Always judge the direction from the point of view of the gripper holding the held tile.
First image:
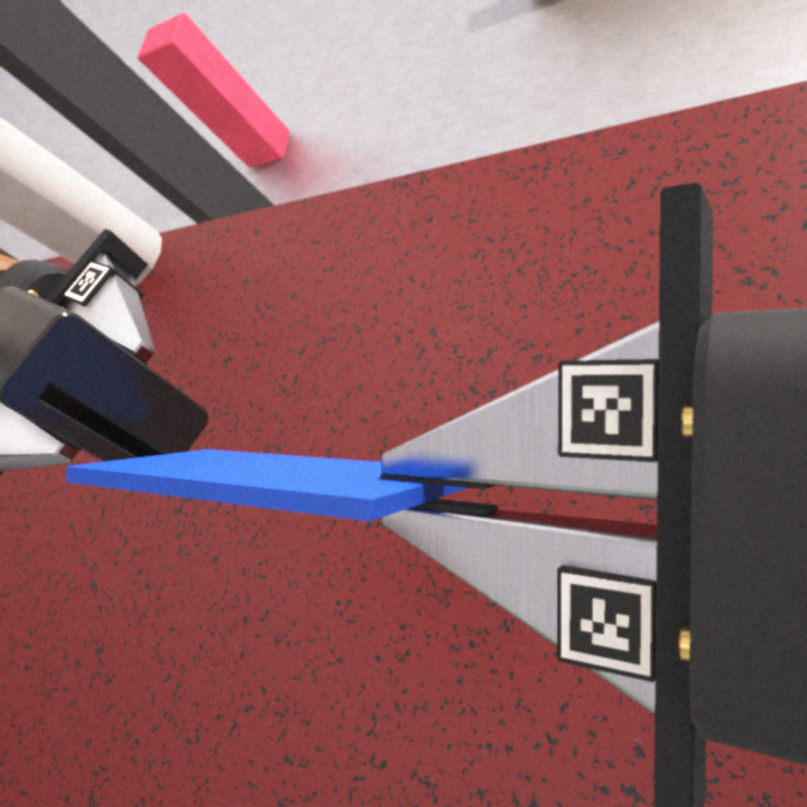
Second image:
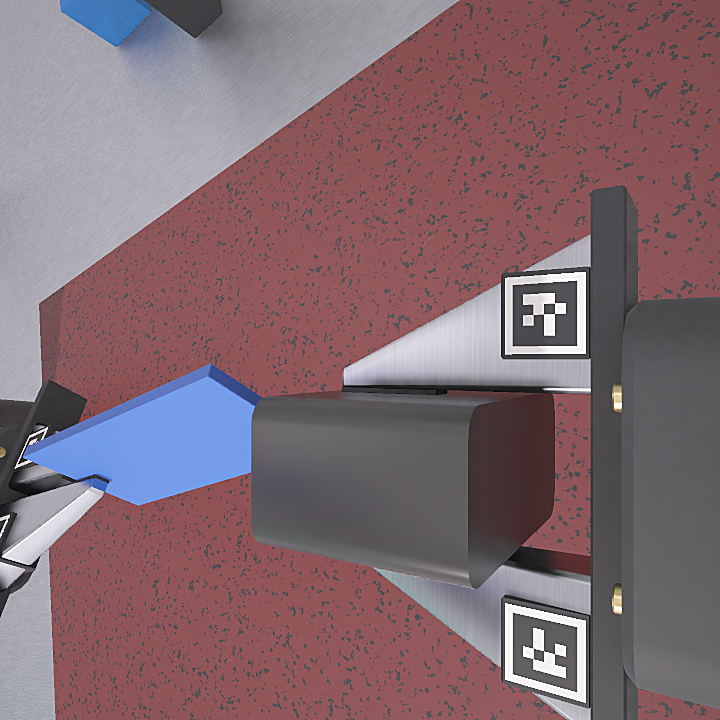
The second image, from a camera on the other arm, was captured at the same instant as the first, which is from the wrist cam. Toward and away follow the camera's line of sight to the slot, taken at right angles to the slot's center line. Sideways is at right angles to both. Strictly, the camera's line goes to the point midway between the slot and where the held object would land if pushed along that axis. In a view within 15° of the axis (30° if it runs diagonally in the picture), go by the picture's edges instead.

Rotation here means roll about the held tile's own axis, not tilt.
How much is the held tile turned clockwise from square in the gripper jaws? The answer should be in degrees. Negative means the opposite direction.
0
